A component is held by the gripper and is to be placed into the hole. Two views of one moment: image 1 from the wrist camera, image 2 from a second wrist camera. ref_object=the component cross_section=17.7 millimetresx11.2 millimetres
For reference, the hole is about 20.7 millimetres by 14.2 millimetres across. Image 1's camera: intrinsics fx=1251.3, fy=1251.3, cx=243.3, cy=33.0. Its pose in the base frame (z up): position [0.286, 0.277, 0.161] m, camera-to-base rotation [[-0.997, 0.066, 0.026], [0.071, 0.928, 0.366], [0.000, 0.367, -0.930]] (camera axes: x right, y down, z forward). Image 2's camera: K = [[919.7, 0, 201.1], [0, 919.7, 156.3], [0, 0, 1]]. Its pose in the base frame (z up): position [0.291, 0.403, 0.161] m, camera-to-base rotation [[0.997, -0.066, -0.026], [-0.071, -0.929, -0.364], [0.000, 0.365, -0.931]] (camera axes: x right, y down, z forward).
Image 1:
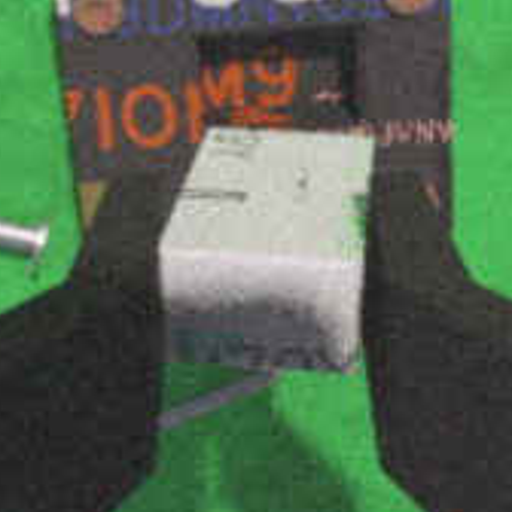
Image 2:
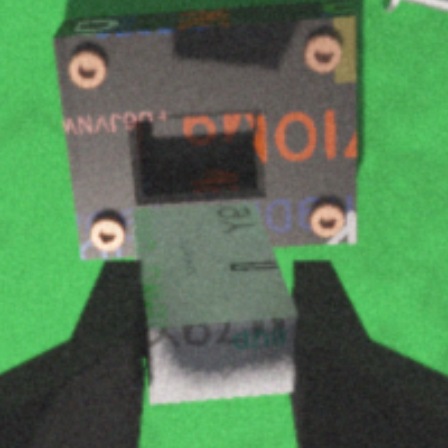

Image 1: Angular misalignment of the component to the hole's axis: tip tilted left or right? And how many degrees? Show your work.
Tip at [290, 178]
20 mm back along its center line: [270, 263]
If it were straight, that would be at [297, 278]
The difference has a component of 26.4 px left
At about 10.55 px/mm, that's 26.4 / 10.55 = 2.5 mm
Its tail end leans asin(2.5 / 20) = 7° that way, so its tip points right
=> 7° right

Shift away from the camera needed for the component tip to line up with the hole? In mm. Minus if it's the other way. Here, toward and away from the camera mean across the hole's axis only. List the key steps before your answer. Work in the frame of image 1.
Image 1: tip at [290, 178], hole at [279, 89]
Image 2: tip at [193, 237], hole at [197, 158]
Let g be the gap along the axis, d the offset away from image 1's camera, and s the offset to the right in image 1
s ≈ 0.6 mm
In image 1 it looks 9.8 mm out along the axis: 0.41 g + 0.91 d = 9.8
In image 2 it looks 11.7 mm out along the axis: 0.37 g - 0.93 d + 0.08 s = 11.7
Solving: g = 27.5 mm, d = -1.6 mm
=> 1.6

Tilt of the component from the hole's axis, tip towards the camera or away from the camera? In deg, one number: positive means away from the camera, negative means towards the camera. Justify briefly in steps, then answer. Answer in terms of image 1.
Tip at [290, 178]
20 mm back along its center line: [270, 263]
If it were straight, that would be at [297, 278]
The difference has a component of 15.1 px towards the camera
At about 9.08 px/mm, that's 15.1 / 9.08 = 1.7 mm
Its tail end leans asin(1.7 / 20) = 5° that way, so its tip points away from the camera
=> 5
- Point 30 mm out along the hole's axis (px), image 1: [286, 201]
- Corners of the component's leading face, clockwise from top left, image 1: [215, 131], [367, 139], [364, 224], [215, 215]
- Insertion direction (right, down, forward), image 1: [0.00, -0.37, 0.93]
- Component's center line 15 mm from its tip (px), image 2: [207, 294]
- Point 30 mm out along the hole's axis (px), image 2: [196, 234]
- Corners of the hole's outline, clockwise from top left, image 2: [134, 124], [254, 115], [258, 191], [142, 199]
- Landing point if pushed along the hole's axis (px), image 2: [195, 166]
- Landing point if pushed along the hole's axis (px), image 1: [282, 77]

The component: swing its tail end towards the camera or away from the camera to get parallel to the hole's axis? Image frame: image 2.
Towards

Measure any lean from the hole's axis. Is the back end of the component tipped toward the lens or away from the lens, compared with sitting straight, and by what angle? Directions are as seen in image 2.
Away from the lens, 4°
